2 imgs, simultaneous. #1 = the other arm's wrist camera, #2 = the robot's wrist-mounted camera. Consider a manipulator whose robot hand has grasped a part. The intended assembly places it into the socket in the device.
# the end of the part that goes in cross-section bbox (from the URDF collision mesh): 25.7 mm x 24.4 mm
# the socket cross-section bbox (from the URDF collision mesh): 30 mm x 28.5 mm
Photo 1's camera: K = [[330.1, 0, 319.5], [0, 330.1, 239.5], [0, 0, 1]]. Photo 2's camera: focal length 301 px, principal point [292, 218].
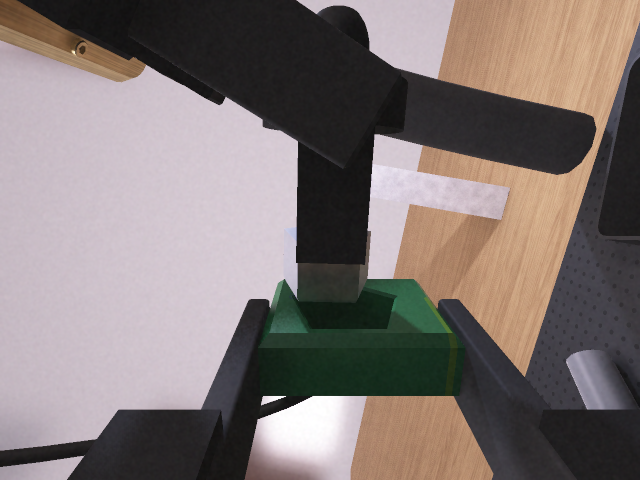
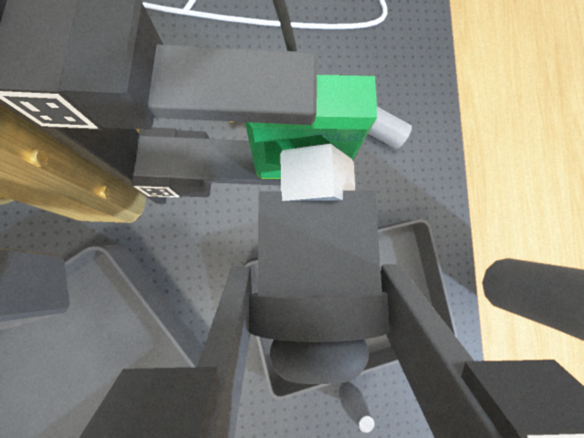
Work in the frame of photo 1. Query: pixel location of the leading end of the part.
[325, 286]
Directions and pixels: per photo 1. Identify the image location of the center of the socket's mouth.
[345, 303]
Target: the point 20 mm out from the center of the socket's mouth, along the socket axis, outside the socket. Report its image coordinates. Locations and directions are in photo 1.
[347, 236]
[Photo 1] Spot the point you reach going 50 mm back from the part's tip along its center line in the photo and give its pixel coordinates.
[333, 104]
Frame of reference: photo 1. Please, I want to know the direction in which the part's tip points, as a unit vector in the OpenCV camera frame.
[-0.03, 0.97, 0.26]
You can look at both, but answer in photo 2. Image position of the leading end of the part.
[313, 159]
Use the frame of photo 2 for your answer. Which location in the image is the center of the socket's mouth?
[300, 156]
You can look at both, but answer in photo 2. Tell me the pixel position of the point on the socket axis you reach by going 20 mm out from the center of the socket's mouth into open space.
[301, 210]
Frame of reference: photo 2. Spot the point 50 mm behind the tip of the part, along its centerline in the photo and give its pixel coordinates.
[317, 313]
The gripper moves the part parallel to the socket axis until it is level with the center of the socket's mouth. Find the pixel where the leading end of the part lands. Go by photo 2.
[313, 149]
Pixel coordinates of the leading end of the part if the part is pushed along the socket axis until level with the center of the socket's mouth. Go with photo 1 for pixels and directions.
[325, 297]
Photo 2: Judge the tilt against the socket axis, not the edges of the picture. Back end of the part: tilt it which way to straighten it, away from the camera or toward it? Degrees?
Toward the camera, 2°
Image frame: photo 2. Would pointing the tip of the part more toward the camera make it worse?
Yes
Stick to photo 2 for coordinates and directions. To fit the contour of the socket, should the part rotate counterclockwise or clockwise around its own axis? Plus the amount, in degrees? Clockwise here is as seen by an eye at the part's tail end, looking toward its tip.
Clockwise, 1 degree
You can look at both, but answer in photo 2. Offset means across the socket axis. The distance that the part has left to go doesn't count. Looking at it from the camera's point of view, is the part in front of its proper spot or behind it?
front
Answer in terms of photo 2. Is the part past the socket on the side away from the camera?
No
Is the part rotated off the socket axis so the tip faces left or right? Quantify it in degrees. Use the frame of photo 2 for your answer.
Left, 1 degree
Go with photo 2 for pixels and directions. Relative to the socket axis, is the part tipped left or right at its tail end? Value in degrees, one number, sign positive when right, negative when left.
1
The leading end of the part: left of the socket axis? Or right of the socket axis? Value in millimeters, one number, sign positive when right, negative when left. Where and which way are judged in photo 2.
4.3
